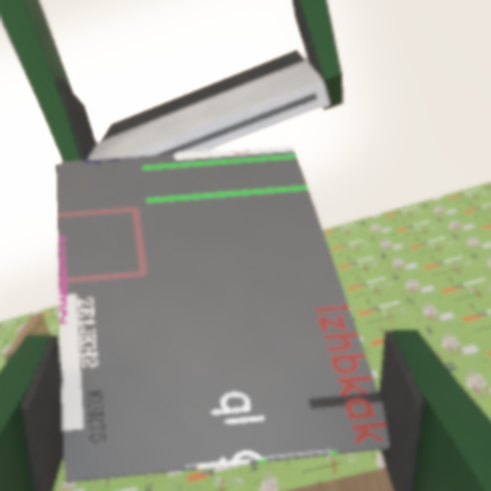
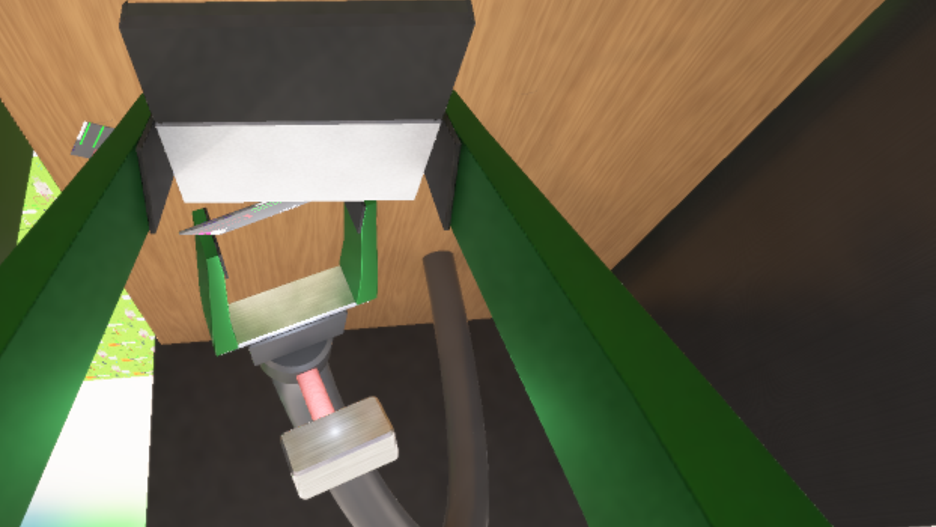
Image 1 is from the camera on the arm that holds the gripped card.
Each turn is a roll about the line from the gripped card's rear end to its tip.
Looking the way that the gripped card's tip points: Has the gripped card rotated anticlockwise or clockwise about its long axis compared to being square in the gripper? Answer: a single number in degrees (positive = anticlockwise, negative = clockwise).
-2
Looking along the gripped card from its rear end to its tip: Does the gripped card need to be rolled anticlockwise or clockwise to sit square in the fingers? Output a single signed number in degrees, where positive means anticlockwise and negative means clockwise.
2
